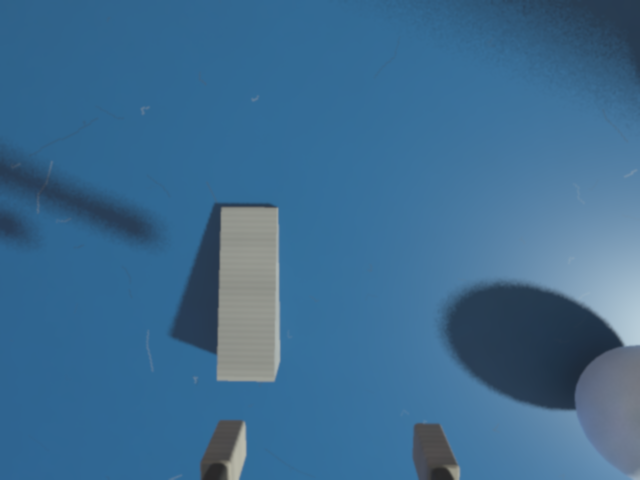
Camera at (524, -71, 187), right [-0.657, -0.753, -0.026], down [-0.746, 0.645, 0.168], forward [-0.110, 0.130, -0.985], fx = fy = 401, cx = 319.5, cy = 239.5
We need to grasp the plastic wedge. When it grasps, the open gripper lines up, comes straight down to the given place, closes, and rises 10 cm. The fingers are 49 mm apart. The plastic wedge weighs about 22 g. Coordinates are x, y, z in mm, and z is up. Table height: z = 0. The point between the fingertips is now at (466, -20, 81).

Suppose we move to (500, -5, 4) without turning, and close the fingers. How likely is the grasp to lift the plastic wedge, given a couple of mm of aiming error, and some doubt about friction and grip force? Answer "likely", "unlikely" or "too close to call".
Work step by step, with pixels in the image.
Open fingertips: (206, 301) and (308, 302)
Their height above the table: 4 mm
Way in: clear.
The fingers overlap it by 11 mm from their tips.
Width at the pads: 25 mm
Once gripped, the pads press on it head-on.
Weight: about 22 g
Center of mass: (250, 309), 3 mm horizontally from the middle of where it's gripped
The pads can hold that.
Answer: likely

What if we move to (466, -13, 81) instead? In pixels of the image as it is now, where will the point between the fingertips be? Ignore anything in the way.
(310, 453)
